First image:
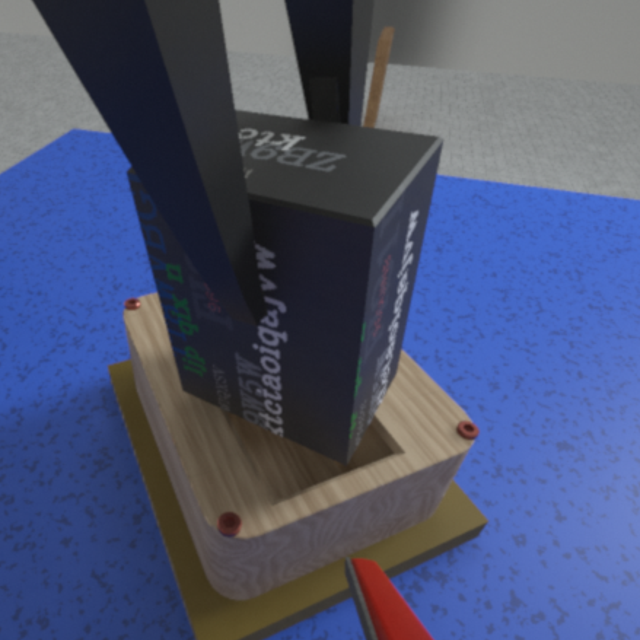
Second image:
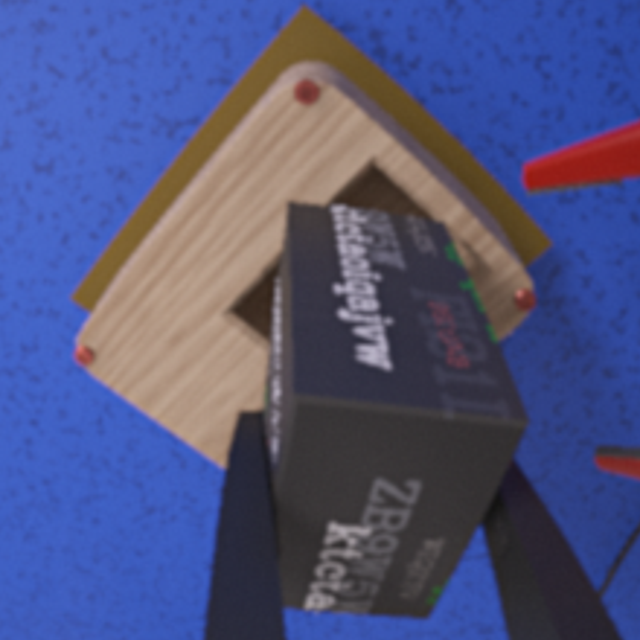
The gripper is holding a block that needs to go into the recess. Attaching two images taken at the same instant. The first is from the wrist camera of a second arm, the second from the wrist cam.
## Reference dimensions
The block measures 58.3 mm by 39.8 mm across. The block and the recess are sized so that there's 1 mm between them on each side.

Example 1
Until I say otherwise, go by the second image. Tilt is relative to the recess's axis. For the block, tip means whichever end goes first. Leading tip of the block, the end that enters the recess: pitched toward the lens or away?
Toward the lens
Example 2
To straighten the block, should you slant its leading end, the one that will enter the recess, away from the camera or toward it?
away
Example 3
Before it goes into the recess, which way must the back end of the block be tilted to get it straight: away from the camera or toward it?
The back end must be tilted 5° toward the camera.
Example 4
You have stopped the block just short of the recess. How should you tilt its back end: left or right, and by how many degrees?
Left, 4°
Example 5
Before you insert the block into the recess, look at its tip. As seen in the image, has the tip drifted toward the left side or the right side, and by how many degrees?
The left side, 4 degrees
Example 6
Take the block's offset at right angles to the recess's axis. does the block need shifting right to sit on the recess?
yes
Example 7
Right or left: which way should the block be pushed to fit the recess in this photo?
It should be pushed to the right.
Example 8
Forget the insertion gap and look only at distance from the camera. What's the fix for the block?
Move it toward the camera.
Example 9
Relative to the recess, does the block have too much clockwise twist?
No.
